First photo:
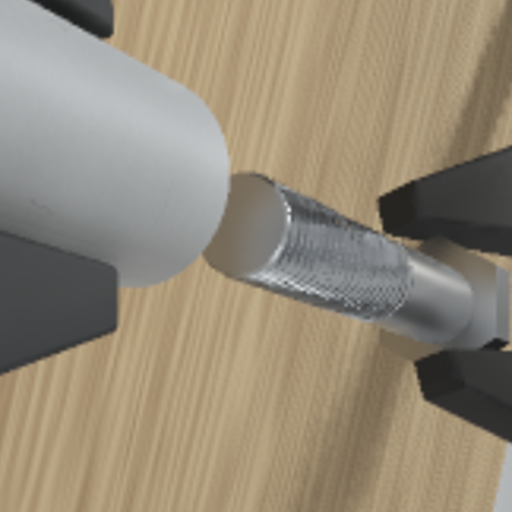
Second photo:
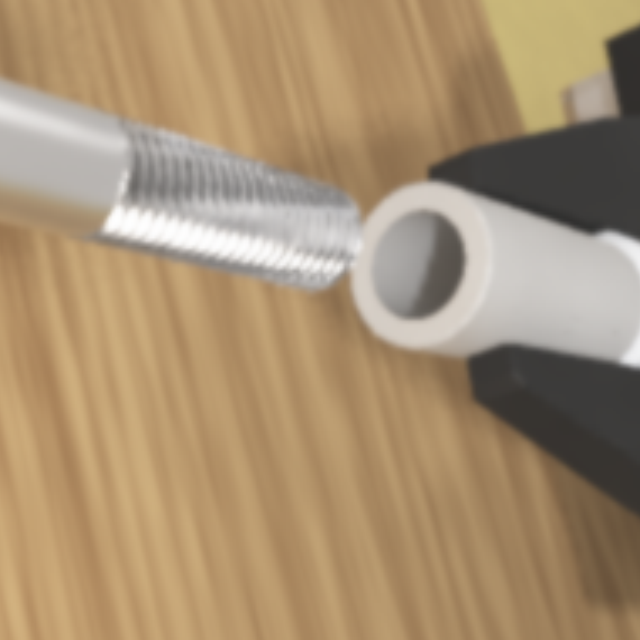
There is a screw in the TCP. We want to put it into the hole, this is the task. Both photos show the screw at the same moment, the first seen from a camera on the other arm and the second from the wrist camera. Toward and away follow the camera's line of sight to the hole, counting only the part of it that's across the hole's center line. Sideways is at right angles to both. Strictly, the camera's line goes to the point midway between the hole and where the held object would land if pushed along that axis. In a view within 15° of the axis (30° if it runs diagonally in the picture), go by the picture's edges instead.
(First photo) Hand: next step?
It's lined up and straight, so guide it straight in.
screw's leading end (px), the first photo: x=240, y=224
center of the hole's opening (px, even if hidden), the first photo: x=139, y=184
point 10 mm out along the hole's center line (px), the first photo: x=188, y=204
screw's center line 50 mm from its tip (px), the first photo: x=398, y=289
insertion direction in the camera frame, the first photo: [-0.40, 0.05, -0.91]
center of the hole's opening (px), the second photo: x=417, y=265
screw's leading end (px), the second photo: x=320, y=238
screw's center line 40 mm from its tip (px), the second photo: x=75, y=171
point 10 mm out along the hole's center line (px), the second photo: x=374, y=253
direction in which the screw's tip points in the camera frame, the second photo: [0.61, -0.05, 0.79]
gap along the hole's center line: 21.6 mm
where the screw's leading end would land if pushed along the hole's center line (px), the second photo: x=418, y=265
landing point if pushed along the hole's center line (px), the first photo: x=140, y=183
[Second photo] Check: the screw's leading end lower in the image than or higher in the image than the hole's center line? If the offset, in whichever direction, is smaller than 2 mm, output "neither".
neither
